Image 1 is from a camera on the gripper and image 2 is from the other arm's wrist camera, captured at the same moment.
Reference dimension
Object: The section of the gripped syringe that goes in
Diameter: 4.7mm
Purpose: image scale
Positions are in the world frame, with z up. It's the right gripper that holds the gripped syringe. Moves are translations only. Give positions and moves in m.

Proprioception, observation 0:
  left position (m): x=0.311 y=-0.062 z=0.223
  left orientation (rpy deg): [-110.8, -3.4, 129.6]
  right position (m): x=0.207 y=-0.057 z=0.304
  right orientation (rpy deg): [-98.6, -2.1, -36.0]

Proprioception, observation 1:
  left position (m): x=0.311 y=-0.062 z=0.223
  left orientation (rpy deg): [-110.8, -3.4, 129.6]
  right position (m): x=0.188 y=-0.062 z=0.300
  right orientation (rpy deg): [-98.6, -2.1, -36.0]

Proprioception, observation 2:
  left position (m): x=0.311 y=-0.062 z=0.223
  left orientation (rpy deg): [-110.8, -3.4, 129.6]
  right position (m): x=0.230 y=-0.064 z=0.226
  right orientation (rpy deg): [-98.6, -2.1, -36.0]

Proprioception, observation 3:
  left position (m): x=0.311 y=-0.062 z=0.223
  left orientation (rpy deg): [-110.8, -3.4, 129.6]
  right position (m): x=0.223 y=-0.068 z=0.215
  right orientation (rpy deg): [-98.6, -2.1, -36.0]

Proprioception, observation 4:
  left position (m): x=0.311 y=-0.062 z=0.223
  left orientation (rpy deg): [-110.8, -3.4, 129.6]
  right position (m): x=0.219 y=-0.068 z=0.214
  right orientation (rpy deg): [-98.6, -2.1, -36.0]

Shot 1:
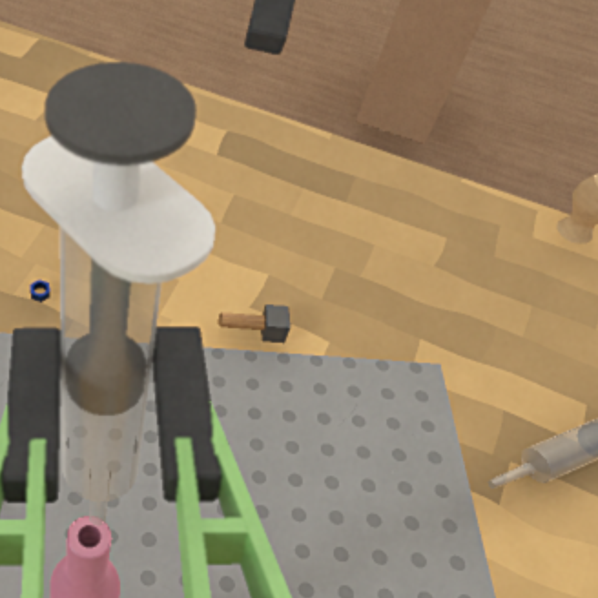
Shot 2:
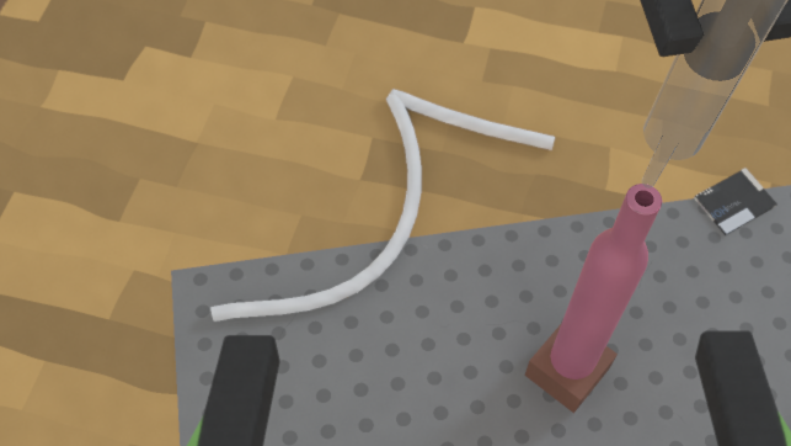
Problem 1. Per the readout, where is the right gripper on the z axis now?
0.214
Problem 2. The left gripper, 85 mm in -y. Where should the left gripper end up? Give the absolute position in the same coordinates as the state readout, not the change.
x=0.311 y=-0.147 z=0.223
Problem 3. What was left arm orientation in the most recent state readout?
[-110.8, -3.4, 129.6]
